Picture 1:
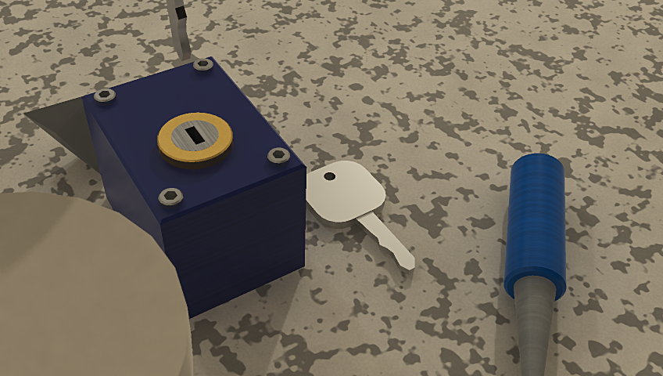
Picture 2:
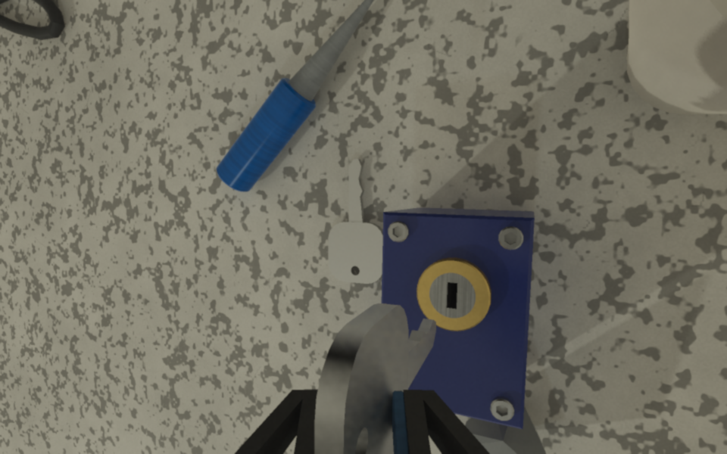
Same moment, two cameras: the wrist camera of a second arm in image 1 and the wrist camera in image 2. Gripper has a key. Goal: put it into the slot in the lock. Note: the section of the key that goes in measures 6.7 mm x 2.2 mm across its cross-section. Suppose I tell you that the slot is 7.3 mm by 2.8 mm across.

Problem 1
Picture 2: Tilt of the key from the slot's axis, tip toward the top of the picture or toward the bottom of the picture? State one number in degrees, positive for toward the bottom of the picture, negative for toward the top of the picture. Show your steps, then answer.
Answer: Tip at (431, 325)
30 mm back along its center line: (391, 382)
If it were straight, that would be at (385, 385)
The difference has a component of 4.0 px toward the top of the picture
At about 6.4 px/mm, that's 4.0 / 6.4 = 0.6 mm
Its rear end leans asin(0.6 / 30) = 1° that way, so its tip points toward the bottom of the picture
So: +1
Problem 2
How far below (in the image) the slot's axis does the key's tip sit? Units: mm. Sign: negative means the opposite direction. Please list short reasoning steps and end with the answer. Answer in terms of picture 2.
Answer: Tip at (431, 325), slot at (452, 295)
Gap along the axis ≈ 24.6 mm
Pushed straight in, it lands at (451, 299)
Its miss has a component of 3.6 px toward the bottom of the picture
Scale that way ≈ 3.56 px/mm
Offset = 3.6 / 3.56 = 1.0 mm
So: +1.0
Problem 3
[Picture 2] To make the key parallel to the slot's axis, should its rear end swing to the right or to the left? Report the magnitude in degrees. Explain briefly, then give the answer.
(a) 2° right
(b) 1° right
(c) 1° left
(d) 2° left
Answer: Tip at (431, 325)
30 mm back along its center line: (391, 382)
If it were straight, that would be at (385, 385)
The difference has a component of 6.1 px to the right
At about 6.39 px/mm, that's 6.1 / 6.39 = 1.0 mm
Its rear end leans asin(1.0 / 30) = 2° that way, so its tip points to the left
So: d
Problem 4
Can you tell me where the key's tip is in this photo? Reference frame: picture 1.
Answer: (184, 57)
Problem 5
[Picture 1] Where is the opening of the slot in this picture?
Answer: (194, 135)
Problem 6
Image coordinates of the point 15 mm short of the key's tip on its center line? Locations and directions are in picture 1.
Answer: (176, 5)
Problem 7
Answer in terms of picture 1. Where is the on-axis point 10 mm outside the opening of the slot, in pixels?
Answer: (191, 106)
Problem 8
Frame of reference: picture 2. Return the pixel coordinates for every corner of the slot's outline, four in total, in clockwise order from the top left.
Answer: (447, 282), (457, 283), (456, 309), (446, 307)
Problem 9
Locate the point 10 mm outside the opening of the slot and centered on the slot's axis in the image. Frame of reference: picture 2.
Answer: (444, 304)
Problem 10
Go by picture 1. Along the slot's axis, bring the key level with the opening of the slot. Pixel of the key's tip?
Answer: (193, 133)
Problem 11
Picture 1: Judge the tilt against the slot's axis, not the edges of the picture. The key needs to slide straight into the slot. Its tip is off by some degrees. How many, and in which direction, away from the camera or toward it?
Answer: 2 degrees, away from the camera.
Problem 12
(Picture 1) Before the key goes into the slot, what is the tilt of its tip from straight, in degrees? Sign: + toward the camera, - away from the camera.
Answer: -2°
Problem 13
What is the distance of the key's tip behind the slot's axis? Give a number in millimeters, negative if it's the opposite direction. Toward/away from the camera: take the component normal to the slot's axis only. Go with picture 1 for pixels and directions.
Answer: +1.0
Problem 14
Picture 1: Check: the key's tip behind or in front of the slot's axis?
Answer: Behind
